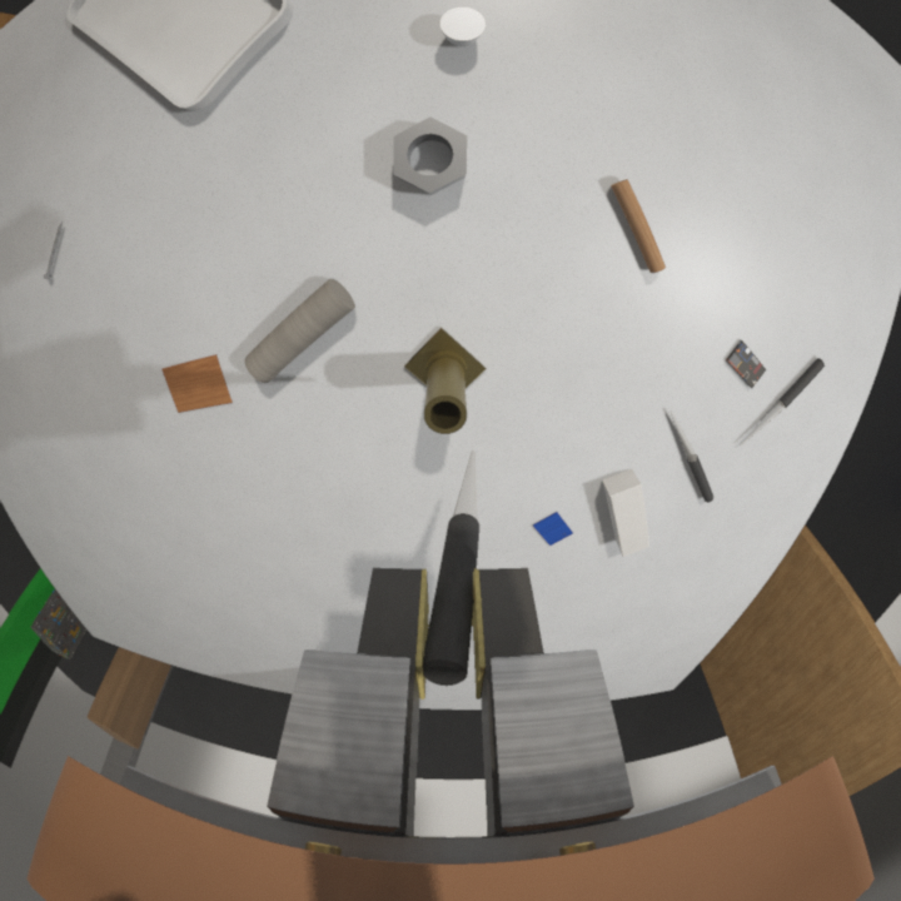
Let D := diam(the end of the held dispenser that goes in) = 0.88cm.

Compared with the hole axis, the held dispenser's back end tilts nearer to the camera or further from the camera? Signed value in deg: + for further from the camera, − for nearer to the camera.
-7
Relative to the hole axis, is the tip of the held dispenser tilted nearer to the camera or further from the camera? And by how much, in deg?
7° further
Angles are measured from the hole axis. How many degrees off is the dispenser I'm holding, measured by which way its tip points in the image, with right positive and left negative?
6°
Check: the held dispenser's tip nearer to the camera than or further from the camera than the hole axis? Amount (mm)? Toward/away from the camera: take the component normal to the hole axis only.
4.0 mm further
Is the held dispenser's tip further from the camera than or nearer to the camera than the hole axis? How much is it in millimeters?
4.0 mm further
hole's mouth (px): (445, 415)
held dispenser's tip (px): (473, 451)
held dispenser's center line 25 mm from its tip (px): (469, 479)
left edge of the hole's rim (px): (429, 415)
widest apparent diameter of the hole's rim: 32 px
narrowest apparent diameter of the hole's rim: 28 px
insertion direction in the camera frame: [0.00, -0.53, 0.85]
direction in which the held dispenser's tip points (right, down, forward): [0.10, -0.43, 0.90]
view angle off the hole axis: 27°
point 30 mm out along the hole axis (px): (444, 446)
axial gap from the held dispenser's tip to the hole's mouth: 28.7 mm
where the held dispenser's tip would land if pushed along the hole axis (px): (470, 421)
